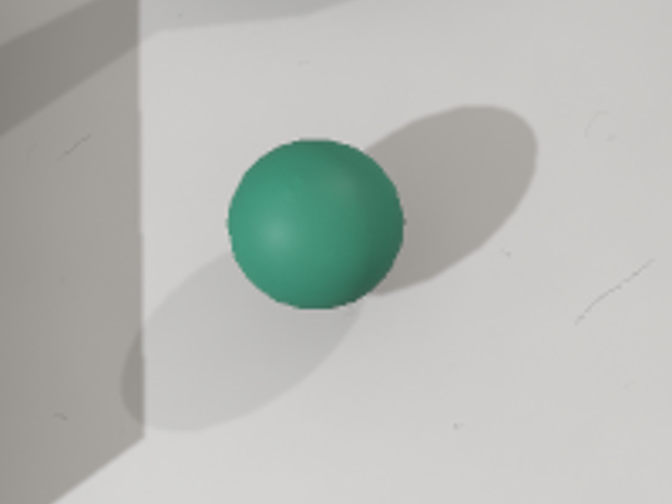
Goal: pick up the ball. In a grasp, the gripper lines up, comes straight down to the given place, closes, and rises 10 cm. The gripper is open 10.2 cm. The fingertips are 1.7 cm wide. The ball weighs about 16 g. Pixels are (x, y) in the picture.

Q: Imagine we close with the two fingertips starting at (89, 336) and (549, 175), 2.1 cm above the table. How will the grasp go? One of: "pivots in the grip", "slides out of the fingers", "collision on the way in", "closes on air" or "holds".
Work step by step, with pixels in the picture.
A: Way in: clear.
The fingers overlap it by 1.6 cm from their tips.
Width at the pads: 3.6 cm
Once gripped, the pads press on it about 10° from head-on.
Weight: about 16 g
Center of mass: (317, 224), 0.9 cm horizontally from the middle of where it's gripped
The pads can hold that.
Answer: holds
